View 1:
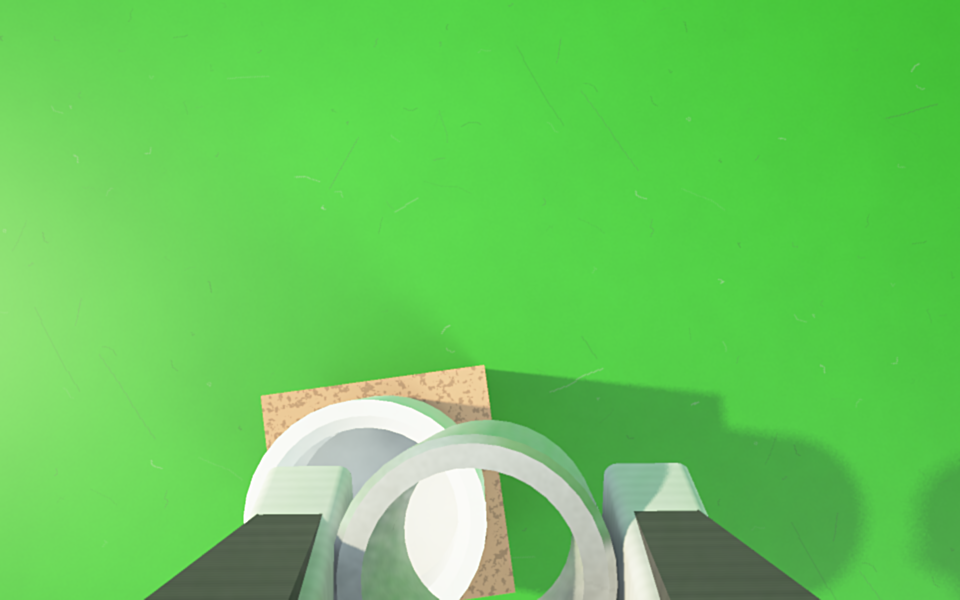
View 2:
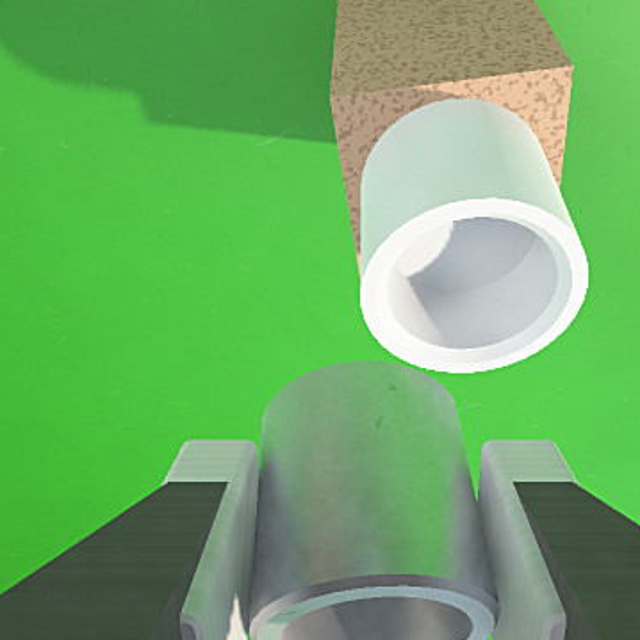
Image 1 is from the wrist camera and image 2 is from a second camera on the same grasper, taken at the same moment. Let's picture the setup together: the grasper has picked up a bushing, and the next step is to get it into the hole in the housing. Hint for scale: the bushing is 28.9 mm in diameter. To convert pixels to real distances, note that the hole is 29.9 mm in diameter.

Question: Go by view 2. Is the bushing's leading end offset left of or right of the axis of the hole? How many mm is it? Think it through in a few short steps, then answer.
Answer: Leading end at (360, 428), hole at (472, 296)
Gap along the axis ≈ 26.5 mm
Pushed straight in, it lands at (360, 309)
Its miss has a component of 112.4 px left
Scale that way ≈ 5.71 px/mm
Offset = 112.4 / 5.71 = 19.7 mm
=> left, 19.7 mm
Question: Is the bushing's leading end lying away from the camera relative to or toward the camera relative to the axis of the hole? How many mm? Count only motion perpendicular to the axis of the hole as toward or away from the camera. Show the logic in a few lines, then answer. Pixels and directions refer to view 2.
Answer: Leading end at (360, 428), hole at (472, 296)
Gap along the axis ≈ 26.5 mm
Pushed straight in, it lands at (360, 309)
Its miss has a component of 1.7 px away from the camera
Scale that way ≈ 4.29 px/mm
Offset = 1.7 / 4.29 = 0.4 mm
=> away, 0.4 mm
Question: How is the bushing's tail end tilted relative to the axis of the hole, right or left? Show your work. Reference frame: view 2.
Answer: Leading end at (360, 428)
30 mm back along its center line: (376, 634)
If it were straight, that would be at (359, 635)
The difference has a component of 16.6 px right
At about 8.65 px/mm, that's 16.6 / 8.65 = 1.9 mm
Its tail end leans asin(1.9 / 30) = 4° that way, so its leading end points left
=> right
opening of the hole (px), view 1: (365, 521)
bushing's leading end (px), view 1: (487, 529)
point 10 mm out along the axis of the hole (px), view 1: (357, 532)
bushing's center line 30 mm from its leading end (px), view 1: (471, 580)
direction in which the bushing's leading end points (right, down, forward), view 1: [0.06, 0.08, 1.00]
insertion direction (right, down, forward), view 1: [-0.01, 0.08, 1.00]
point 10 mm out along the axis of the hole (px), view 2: (480, 336)
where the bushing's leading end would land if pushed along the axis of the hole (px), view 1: (485, 502)
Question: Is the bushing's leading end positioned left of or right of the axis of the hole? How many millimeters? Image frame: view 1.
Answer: right, 19.4 mm
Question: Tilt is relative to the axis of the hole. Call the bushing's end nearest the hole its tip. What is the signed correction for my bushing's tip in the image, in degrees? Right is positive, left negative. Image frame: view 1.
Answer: -4°
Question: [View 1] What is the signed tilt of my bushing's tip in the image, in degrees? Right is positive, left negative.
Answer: 4°
